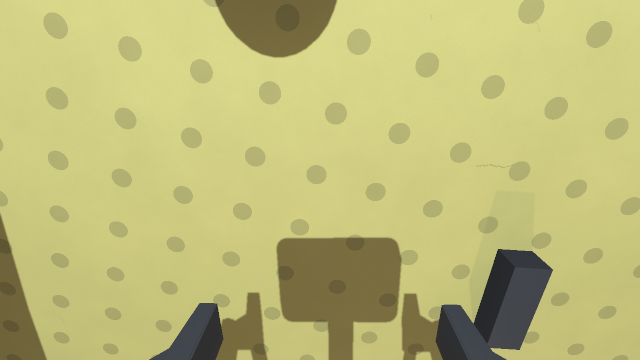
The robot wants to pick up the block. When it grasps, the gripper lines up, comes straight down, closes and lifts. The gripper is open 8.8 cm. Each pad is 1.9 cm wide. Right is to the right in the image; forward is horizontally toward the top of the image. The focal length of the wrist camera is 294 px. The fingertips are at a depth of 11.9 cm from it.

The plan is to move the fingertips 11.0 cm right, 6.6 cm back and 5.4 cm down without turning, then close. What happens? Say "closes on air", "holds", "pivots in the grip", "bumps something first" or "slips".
holds

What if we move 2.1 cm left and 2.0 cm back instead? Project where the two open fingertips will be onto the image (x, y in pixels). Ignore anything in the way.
(177, 355) and (381, 357)
